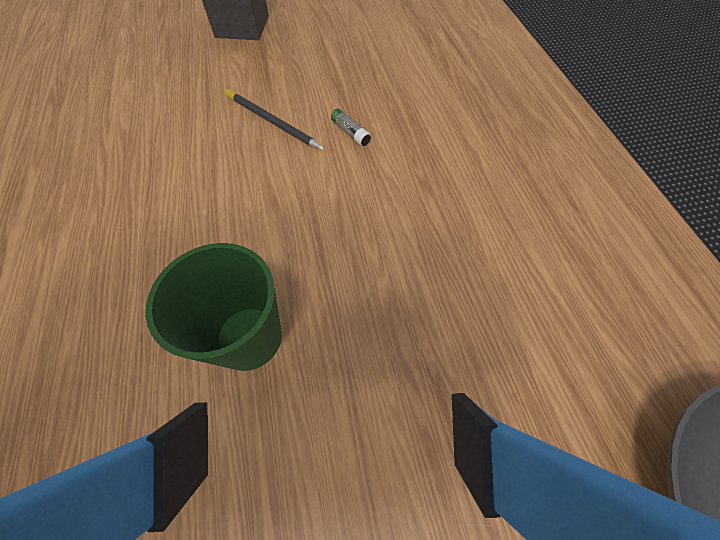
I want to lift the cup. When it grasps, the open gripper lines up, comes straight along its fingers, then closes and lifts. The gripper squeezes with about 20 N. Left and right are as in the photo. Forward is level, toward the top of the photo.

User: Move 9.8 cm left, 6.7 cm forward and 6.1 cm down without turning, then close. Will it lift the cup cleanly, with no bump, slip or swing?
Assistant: No

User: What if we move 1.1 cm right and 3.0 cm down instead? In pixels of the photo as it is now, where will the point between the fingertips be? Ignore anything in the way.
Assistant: [359, 437]

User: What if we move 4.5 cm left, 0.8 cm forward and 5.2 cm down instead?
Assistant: [252, 421]

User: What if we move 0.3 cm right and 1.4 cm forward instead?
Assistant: [341, 395]
